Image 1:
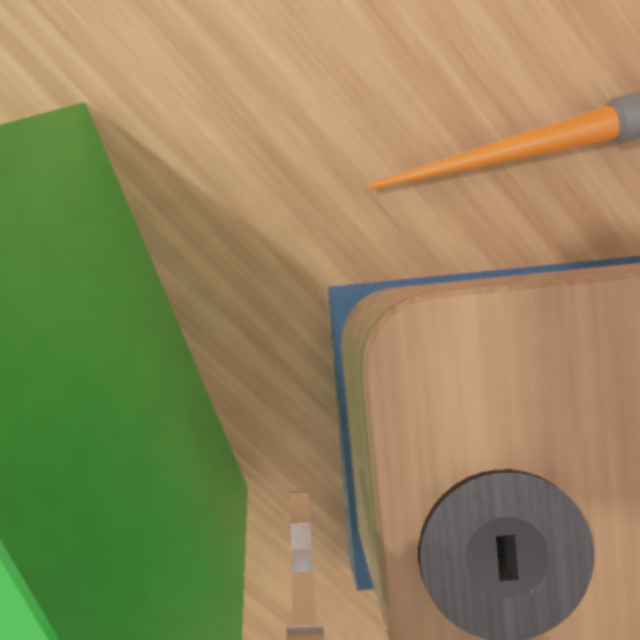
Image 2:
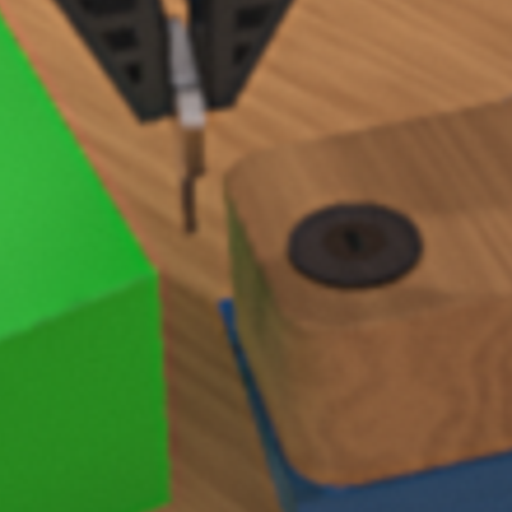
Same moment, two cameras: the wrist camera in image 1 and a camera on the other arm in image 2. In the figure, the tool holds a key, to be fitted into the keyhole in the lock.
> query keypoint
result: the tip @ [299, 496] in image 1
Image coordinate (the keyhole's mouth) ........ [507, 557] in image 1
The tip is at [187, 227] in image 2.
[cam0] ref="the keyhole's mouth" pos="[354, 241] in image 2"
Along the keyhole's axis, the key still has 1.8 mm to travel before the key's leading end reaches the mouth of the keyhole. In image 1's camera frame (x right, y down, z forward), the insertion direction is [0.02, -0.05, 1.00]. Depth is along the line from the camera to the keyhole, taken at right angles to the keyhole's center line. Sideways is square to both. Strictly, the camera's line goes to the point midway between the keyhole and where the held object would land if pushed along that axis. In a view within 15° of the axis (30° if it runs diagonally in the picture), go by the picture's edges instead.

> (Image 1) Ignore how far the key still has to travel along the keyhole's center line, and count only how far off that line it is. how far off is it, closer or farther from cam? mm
closer, 23 mm

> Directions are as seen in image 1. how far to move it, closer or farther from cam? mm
farther, 23 mm
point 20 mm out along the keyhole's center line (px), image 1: [557, 622]
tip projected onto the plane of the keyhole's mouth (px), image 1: [299, 492]
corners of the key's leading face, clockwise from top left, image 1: [290, 491], [308, 490], [308, 501], [290, 502]
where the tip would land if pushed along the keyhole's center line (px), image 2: [188, 234]

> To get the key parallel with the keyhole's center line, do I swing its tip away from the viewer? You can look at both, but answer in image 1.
yes

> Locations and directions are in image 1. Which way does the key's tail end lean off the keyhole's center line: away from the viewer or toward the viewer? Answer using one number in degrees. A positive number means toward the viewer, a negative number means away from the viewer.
-20
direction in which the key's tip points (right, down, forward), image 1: [0.01, -0.41, 0.91]
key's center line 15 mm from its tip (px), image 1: [302, 569]

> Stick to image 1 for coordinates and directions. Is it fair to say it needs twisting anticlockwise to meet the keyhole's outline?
Yes
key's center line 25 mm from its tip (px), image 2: [184, 158]

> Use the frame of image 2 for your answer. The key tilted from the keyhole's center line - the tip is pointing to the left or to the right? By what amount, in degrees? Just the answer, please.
3 degrees left

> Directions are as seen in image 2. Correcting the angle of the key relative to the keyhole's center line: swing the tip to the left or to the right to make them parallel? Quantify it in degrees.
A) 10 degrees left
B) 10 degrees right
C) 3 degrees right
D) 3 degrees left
C
